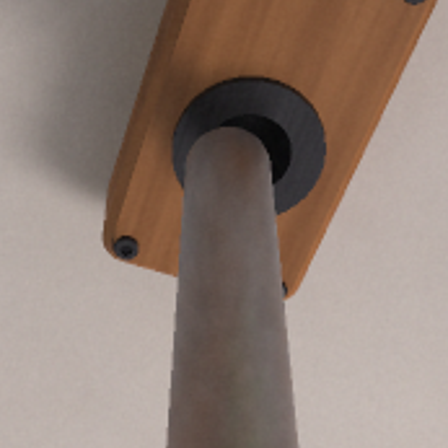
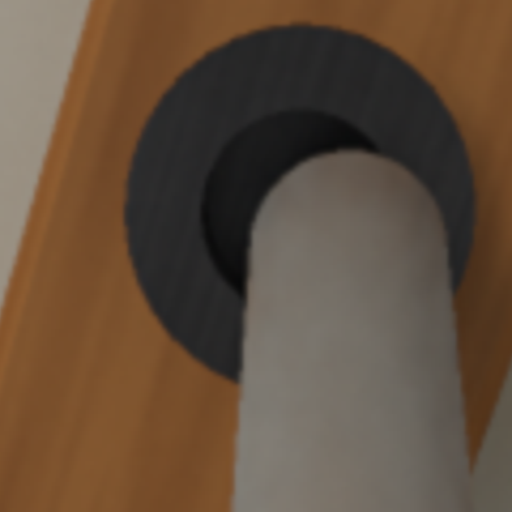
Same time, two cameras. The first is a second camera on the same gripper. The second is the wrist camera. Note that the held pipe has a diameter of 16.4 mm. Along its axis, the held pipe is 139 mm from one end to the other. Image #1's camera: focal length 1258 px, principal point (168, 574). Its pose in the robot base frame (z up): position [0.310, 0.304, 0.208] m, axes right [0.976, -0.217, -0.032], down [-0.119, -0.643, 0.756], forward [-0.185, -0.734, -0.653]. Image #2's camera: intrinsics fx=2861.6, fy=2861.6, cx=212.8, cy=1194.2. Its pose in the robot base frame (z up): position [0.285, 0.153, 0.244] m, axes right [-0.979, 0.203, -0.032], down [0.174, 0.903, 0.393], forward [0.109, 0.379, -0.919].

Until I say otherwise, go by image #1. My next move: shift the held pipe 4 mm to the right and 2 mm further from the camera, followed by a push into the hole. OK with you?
No. Tilt the held pipe's back end 13.0° further from the camera, pivoting on its tip. Then make that move, and push it straight in.
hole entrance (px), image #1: (248, 154)
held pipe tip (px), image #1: (227, 170)
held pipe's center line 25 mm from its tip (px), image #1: (228, 217)
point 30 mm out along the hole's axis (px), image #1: (250, 242)
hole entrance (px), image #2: (299, 214)
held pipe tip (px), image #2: (348, 251)
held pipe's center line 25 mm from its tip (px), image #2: (350, 356)
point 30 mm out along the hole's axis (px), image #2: (297, 245)
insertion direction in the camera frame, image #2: [0.03, -0.39, 0.92]
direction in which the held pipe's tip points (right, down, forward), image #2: [0.03, -0.59, 0.81]
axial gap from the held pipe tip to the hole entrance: 9 mm
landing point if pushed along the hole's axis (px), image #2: (347, 241)
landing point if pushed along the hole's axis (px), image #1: (227, 144)
